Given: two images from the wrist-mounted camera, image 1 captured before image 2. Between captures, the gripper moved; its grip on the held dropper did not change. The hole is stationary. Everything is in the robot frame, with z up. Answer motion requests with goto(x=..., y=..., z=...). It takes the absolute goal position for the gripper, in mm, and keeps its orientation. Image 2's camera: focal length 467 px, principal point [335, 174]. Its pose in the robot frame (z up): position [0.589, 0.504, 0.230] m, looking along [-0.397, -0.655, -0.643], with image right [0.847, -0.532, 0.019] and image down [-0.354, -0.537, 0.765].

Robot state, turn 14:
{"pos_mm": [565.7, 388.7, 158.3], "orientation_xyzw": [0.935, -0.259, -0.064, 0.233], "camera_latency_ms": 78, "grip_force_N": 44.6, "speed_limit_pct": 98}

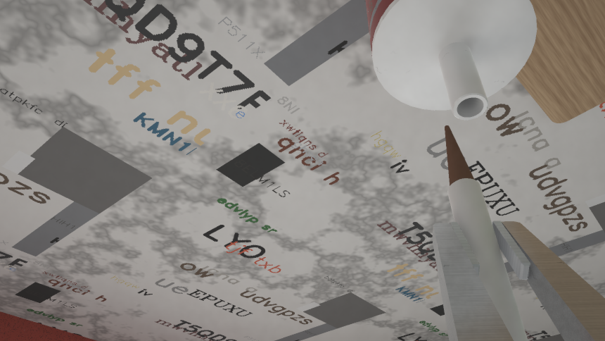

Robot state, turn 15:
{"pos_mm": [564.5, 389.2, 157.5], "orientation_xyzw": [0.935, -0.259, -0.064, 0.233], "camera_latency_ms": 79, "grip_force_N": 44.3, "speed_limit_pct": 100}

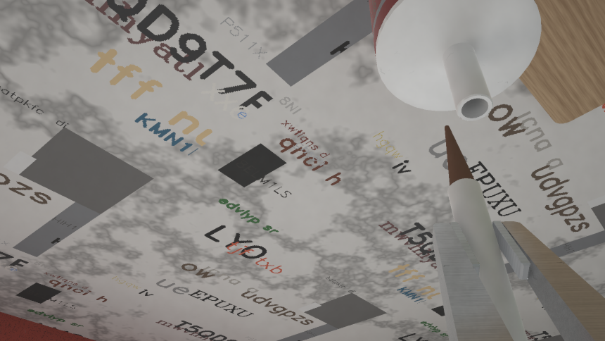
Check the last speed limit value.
100%
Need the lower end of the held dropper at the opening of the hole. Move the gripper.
goto(x=575.4, y=391.5, z=156.9)
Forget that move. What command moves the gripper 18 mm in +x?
goto(x=582.5, y=389.2, z=157.5)
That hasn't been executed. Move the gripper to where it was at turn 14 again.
goto(x=565.7, y=388.7, z=158.3)
